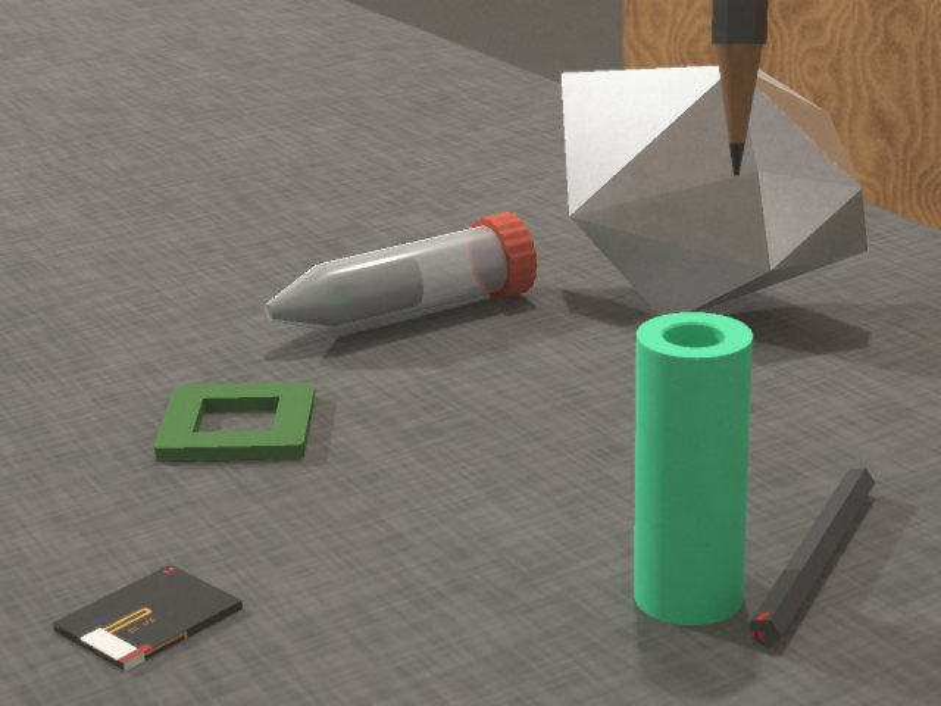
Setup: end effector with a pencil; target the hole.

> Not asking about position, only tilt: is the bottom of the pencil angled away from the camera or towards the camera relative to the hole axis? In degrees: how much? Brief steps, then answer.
If it were straight, the pencil would be seen about 72° from end-on
It's seen about 85° from end-on
Its rear end leans 85 - 72 = 13° away from the camera, so its bottom points towards the camera
Final answer: 13° towards
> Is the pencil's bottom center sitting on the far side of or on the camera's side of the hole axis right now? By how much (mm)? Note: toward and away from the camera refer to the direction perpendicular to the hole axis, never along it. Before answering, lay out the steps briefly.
Bottom at (736, 175), hole at (694, 334)
Gap along the axis ≈ 38.4 mm
Pushed straight in, it lands at (730, 363)
Its miss has a component of 28.5 px towards the camera
Scale that way ≈ 2.02 px/mm
Offset = 28.5 / 2.02 = 14.1 mm
Final answer: 14.1 mm to the camera's side
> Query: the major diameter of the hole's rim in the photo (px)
62
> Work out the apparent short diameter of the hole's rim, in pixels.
24
